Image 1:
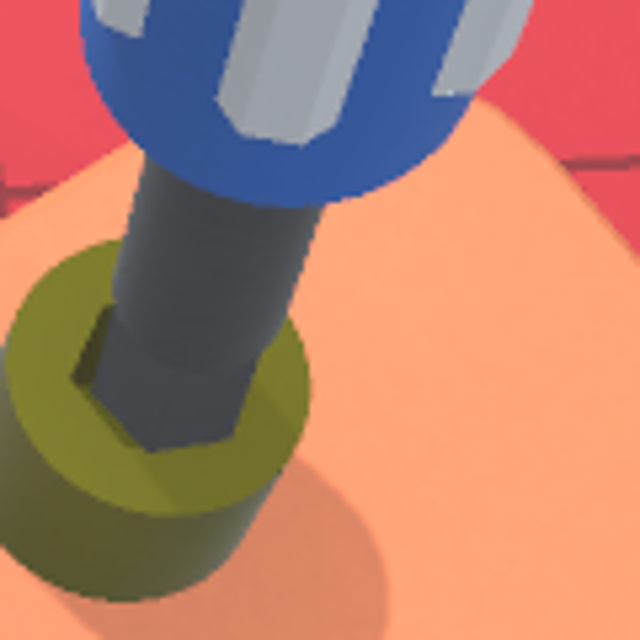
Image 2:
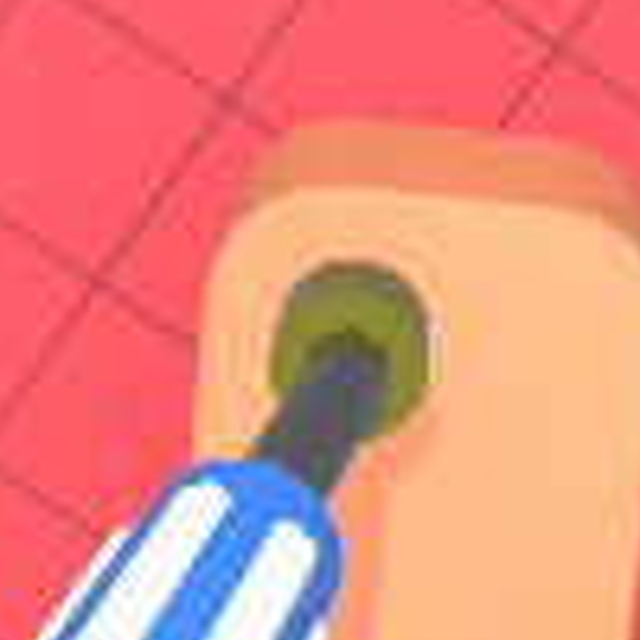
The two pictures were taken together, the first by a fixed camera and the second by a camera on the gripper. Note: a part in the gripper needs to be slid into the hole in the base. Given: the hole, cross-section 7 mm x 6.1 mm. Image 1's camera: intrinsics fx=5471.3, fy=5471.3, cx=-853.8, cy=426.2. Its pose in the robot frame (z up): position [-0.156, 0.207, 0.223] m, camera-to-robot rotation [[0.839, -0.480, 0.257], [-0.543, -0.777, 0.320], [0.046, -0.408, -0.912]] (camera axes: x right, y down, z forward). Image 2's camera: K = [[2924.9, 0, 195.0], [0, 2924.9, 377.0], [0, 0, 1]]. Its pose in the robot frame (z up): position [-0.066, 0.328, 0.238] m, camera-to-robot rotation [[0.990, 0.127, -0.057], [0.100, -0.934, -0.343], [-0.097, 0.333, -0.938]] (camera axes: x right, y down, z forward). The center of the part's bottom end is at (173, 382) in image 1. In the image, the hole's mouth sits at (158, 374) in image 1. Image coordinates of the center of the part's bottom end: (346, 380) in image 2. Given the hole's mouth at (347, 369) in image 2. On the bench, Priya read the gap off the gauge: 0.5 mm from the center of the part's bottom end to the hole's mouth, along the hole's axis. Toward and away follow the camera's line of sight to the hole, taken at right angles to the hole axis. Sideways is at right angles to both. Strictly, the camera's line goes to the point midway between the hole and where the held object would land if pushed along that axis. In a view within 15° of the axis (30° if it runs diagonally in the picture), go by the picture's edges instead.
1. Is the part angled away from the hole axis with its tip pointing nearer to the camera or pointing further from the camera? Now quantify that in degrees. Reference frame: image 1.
7° further
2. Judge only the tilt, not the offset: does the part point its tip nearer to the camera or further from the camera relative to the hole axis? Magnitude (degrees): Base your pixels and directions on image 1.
7° further
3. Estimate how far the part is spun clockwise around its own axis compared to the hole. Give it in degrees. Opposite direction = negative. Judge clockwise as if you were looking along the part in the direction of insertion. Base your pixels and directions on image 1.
-5
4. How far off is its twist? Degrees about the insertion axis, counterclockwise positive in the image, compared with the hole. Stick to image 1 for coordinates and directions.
+5
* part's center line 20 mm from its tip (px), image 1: (231, 190)
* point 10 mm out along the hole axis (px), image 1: (216, 262)
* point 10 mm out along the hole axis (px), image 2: (340, 415)
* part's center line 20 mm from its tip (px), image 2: (290, 472)
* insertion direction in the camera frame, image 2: [0.10, -0.33, 0.94]
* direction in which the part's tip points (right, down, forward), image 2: [0.24, -0.32, 0.92]
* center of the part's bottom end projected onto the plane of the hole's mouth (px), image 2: (346, 377)
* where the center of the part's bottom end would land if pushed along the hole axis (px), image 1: (170, 387)
